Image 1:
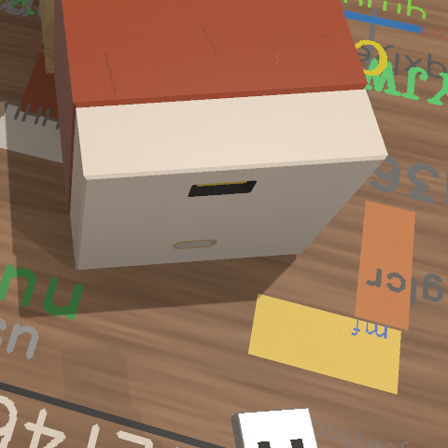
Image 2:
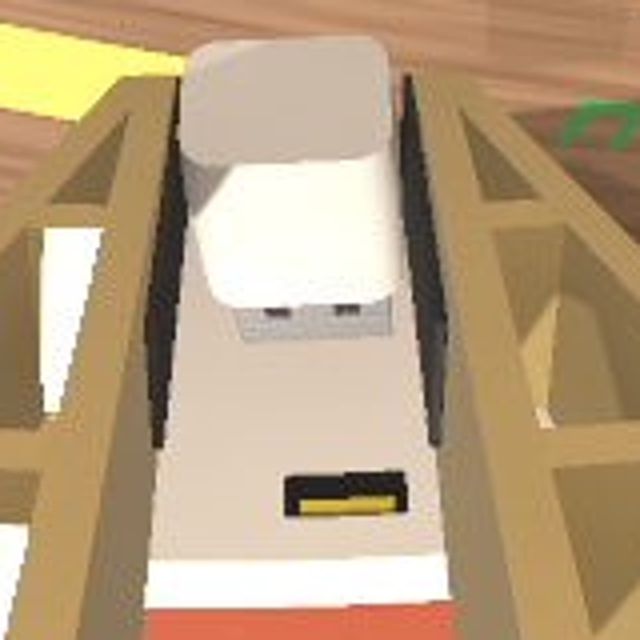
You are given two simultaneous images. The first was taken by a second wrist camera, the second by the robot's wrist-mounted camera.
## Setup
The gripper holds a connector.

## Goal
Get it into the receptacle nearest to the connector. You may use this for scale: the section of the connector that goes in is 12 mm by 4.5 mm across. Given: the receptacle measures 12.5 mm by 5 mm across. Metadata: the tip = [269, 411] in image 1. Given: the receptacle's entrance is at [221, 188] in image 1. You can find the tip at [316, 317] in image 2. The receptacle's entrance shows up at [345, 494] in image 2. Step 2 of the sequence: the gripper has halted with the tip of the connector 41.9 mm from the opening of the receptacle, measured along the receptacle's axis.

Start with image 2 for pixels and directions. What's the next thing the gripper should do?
It's lined up and straight, so slide it straight in.
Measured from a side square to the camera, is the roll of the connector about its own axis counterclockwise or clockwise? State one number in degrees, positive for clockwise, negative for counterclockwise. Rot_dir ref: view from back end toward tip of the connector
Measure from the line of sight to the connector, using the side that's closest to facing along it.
+7
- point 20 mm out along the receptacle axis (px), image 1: [242, 286]
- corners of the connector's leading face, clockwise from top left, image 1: [229, 416], [236, 412], [309, 406], [300, 411]
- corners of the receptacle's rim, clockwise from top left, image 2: [284, 475], [406, 469], [408, 513], [284, 518]
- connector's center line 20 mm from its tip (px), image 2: [298, 192]
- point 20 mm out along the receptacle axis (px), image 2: [333, 422]
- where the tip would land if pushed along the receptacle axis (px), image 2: [345, 493]
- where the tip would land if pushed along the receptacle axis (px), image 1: [221, 189]
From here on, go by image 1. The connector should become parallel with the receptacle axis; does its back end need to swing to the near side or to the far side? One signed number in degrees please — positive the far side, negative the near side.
0
